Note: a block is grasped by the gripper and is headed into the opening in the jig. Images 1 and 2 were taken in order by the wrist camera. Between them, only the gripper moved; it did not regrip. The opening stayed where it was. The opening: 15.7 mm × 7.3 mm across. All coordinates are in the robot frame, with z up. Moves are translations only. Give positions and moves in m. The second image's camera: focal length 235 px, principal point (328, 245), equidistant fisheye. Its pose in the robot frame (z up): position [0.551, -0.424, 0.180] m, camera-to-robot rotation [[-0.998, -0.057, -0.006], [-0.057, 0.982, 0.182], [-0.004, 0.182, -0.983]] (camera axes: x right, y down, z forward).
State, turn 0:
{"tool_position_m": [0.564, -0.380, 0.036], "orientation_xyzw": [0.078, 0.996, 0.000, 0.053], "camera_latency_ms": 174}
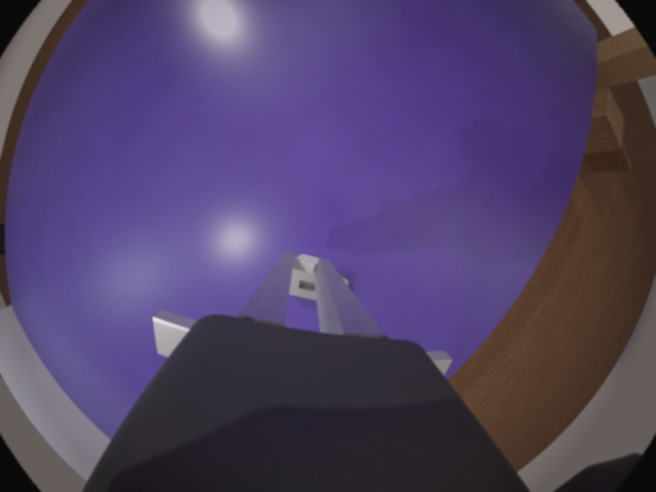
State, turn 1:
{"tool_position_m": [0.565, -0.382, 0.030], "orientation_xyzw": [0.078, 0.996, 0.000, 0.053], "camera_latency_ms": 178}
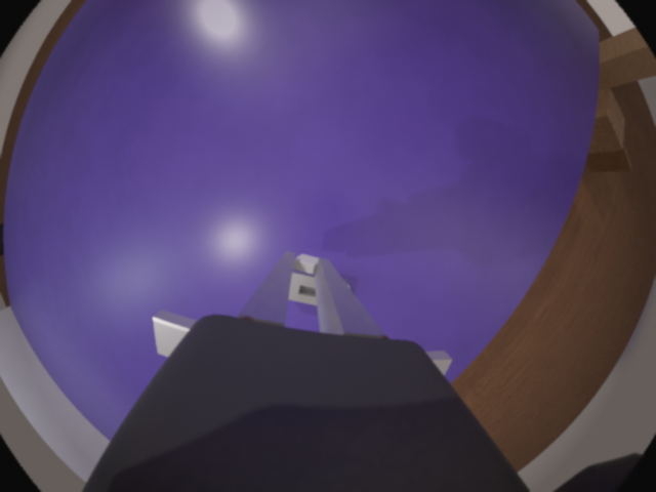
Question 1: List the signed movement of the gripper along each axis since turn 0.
[0.001, -0.002, -0.006]
